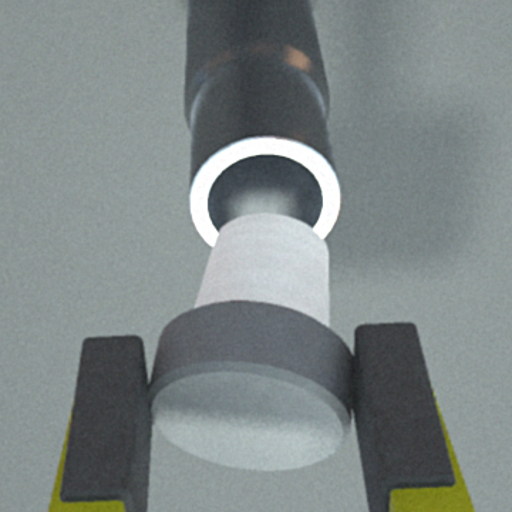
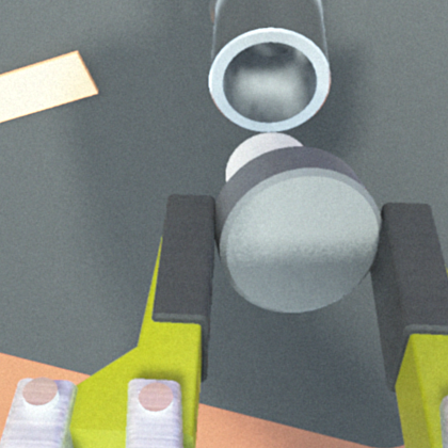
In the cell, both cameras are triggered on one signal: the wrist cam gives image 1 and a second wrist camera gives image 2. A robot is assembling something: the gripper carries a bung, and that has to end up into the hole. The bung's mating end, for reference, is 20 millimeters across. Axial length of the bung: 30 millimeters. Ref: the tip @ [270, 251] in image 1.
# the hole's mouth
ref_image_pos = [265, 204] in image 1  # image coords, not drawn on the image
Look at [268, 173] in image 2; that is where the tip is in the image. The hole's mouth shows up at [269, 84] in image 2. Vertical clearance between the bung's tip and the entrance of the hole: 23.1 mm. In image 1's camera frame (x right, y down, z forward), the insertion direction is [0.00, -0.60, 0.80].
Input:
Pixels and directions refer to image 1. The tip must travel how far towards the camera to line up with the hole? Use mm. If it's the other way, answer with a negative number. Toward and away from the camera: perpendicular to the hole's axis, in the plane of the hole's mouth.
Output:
-6.4
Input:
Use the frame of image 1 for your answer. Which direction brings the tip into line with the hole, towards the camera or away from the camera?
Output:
away
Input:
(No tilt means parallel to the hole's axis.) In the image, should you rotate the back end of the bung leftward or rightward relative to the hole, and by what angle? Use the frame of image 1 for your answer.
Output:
Rightward, 10°
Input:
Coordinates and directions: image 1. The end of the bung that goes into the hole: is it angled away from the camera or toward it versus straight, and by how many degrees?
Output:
Toward the camera, 14°
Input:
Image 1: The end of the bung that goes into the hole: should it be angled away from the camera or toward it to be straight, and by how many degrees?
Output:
Away from the camera, 14°
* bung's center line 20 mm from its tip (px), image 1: [255, 360]
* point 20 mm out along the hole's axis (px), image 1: [270, 273]
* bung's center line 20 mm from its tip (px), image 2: [289, 218]
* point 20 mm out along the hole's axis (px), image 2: [270, 138]
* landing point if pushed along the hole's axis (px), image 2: [267, 108]
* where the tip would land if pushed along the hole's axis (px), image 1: [264, 172]
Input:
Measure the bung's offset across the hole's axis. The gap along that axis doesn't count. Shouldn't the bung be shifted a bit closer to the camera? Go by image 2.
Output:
Yes
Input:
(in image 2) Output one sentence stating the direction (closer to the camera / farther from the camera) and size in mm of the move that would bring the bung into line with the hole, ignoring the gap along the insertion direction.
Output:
Move it 6.4 mm closer to the camera.
